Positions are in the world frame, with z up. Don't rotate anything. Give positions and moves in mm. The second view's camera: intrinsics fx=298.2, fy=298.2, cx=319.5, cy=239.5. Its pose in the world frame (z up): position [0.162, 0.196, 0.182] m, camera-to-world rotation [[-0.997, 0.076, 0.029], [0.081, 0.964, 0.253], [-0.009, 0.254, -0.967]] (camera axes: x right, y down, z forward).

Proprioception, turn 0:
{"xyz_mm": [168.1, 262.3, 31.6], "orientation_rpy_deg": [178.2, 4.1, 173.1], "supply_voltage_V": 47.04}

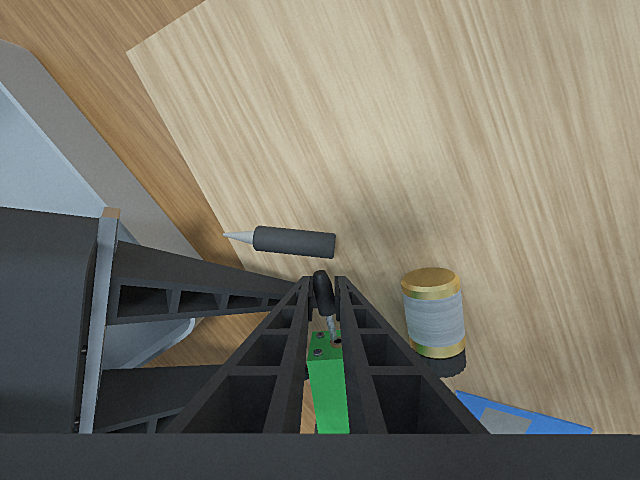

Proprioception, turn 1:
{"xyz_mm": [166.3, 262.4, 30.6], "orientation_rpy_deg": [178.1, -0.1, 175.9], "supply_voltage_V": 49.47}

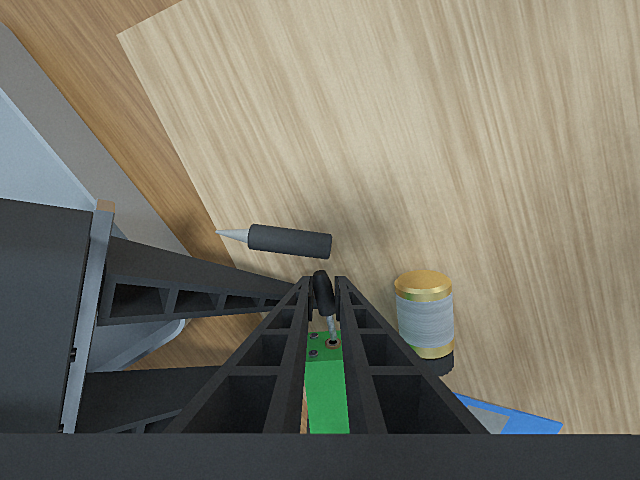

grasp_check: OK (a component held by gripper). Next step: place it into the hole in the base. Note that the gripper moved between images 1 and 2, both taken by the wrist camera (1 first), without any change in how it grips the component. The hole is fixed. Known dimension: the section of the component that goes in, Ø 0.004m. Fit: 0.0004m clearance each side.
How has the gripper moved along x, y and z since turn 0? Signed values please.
[-1.8, 0.1, -1.0]
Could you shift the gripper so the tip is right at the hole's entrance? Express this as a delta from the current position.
[0.8, 1.8, 0.0]
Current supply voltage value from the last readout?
49.47 V
